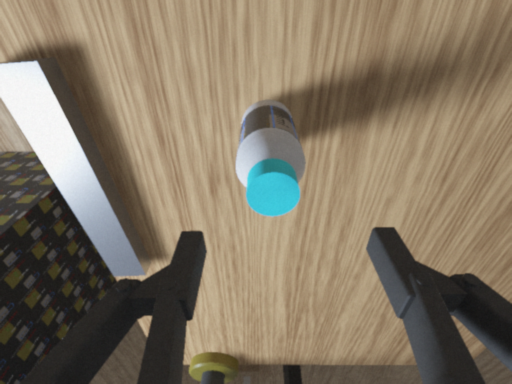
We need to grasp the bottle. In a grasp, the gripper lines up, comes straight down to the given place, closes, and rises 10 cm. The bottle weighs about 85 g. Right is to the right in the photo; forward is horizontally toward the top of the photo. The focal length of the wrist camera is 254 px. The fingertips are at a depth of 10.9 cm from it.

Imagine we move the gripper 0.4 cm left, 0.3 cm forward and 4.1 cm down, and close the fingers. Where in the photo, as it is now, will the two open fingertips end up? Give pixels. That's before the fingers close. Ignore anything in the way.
(209, 183) and (336, 180)

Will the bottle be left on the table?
No.
